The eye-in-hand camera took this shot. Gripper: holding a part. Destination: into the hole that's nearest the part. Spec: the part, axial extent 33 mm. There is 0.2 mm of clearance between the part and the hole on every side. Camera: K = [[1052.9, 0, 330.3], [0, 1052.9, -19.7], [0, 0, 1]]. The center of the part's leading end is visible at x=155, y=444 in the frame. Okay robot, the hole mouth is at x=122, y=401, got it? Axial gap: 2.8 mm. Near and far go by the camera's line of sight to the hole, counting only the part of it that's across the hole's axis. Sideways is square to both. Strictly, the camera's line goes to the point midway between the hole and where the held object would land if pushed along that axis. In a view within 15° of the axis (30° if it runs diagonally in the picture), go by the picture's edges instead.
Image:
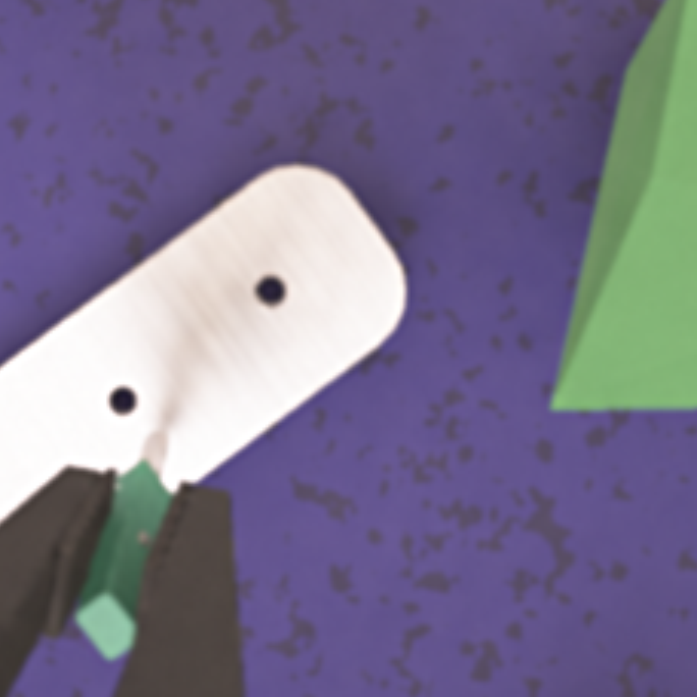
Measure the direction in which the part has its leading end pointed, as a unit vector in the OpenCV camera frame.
[-0.04, -0.05, 1.00]

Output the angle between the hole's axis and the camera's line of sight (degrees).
22°

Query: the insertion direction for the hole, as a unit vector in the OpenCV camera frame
[0.03, 0.05, 1.00]

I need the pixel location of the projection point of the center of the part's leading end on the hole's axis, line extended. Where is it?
x=117, y=409

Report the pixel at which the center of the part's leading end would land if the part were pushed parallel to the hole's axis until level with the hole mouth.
x=160, y=435

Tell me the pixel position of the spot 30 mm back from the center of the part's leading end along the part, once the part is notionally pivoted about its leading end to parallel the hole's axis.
x=90, y=574

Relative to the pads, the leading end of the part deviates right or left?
Left

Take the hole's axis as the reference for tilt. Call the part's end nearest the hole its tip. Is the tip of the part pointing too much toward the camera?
Yes

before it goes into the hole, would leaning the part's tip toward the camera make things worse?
yes

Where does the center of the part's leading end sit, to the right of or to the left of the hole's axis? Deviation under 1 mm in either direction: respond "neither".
Right

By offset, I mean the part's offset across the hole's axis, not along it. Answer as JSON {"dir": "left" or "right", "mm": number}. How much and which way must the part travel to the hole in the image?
{"dir": "left", "mm": 6.0}

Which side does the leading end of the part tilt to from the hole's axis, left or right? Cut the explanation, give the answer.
Left

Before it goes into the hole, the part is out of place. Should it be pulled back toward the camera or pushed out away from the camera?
Pulled back
